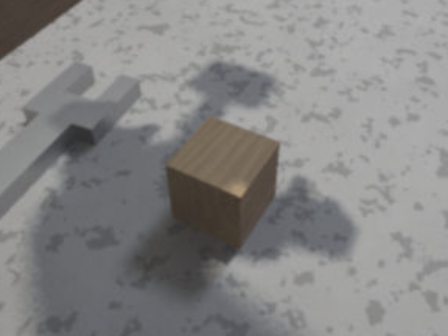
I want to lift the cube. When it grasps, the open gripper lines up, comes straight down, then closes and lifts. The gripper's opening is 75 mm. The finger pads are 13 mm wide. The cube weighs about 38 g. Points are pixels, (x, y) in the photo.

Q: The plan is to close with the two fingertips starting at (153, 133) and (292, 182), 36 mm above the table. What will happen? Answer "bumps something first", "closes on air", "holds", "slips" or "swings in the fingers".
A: holds
